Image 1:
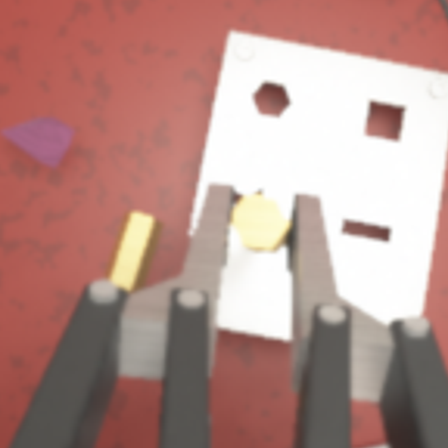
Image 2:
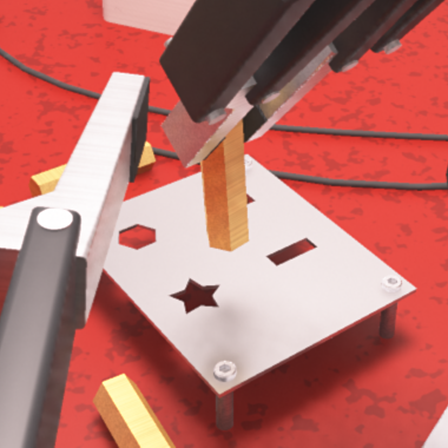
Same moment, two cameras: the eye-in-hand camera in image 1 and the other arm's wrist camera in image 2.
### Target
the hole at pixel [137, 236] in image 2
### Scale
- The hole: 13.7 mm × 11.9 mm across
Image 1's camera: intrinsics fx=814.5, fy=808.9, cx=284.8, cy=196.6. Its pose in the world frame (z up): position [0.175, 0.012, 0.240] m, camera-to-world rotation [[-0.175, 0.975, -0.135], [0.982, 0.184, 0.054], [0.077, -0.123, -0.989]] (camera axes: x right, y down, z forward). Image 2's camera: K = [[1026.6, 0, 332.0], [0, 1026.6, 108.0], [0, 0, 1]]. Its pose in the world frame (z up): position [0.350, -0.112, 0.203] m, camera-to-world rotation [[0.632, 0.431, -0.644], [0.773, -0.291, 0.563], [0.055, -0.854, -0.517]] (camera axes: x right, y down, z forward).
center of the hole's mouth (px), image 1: (271, 99)
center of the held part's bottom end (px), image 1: (268, 233)
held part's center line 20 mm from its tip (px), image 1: (264, 228)
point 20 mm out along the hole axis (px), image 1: (275, 82)
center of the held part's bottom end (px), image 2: (227, 236)
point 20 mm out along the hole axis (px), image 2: (134, 186)
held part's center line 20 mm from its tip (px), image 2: (223, 183)
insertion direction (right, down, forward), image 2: [-0.05, 0.85, 0.52]
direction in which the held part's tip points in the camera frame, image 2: [-0.01, 0.81, 0.59]
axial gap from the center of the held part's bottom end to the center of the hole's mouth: 26.1 mm
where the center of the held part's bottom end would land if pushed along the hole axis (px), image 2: (227, 304)
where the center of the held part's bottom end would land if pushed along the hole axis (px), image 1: (263, 239)
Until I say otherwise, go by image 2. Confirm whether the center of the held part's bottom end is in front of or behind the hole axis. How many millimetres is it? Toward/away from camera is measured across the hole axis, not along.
35.2 mm in front
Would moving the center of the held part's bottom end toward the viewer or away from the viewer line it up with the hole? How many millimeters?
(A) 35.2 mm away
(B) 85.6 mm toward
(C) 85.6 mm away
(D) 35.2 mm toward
A
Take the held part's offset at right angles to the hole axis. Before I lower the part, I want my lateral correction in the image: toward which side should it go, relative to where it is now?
The left.
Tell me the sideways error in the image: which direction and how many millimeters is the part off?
Right, 27.4 mm
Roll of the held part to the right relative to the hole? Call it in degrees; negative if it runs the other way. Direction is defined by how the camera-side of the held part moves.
4
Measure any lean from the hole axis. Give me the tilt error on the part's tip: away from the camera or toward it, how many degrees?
Away from the camera, 5°
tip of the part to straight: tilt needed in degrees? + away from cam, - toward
-5°
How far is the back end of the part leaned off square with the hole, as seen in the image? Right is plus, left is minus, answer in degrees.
-3°
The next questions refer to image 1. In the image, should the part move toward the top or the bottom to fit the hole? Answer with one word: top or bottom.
top
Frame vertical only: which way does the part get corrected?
Toward the top
